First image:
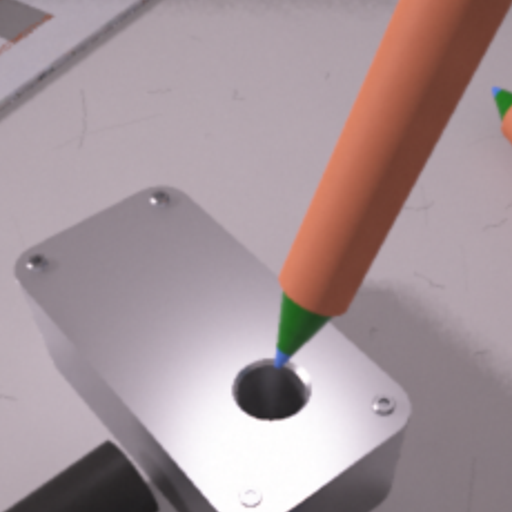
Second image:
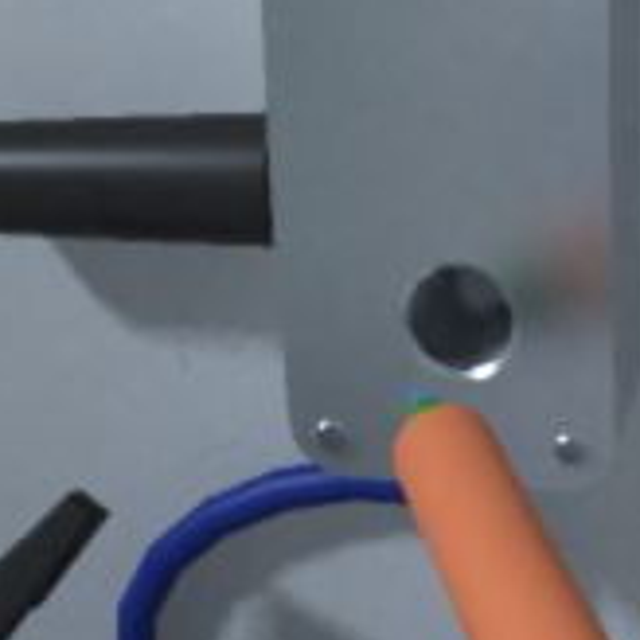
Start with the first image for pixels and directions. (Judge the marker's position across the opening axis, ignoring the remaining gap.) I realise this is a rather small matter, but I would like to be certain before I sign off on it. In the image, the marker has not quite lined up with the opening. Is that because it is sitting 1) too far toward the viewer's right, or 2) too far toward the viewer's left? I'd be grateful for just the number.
1

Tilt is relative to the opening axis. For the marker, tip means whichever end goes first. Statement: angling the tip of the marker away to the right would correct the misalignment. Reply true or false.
true

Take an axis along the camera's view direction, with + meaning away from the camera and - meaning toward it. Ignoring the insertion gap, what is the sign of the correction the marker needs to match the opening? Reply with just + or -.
+

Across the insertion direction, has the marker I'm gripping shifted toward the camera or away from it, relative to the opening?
It has shifted toward the camera.

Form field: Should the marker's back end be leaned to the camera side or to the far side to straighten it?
The back end should be leaned 13° to the camera side.
